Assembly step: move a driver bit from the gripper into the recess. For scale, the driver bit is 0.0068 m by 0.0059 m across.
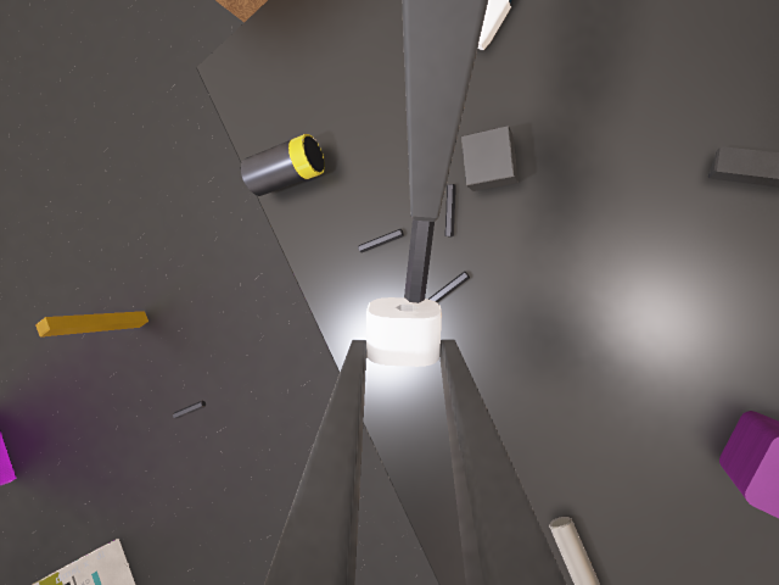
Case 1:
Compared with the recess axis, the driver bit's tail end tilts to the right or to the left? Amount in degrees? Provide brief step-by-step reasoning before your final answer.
Tip at [414, 299]
20 mm back along its center line: [421, 240]
If it were straight, that would be at [416, 239]
The difference has a component of 5.3 px to the right
At about 3.21 px/mm, that's 5.3 / 3.21 = 1.7 mm
Its tail end leans asin(1.7 / 20) = 5° that way, so its tip points to the left
So: 5° right
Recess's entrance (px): [406, 307]
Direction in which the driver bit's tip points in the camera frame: [-0.09, 0.93, 0.35]
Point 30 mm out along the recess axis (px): [409, 215]
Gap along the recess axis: 2.8 mm
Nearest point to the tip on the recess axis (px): [407, 299]
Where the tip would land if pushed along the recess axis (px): [414, 307]
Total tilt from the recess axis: 5°
